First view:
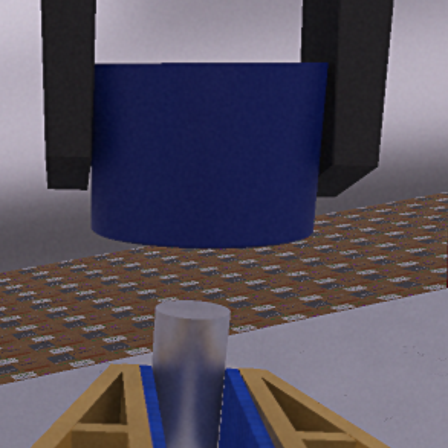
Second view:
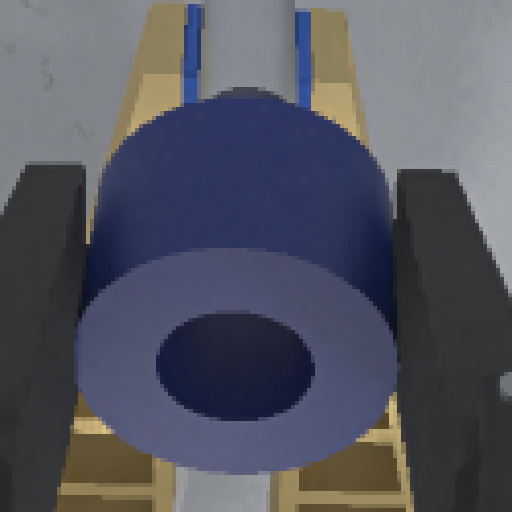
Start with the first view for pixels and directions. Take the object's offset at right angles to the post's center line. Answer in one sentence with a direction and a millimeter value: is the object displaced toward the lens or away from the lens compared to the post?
It is displaced 1.5 mm toward the lens.
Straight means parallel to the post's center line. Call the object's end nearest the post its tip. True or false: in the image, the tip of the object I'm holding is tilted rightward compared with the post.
True
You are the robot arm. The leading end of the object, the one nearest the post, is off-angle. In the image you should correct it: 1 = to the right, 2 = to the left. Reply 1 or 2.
2
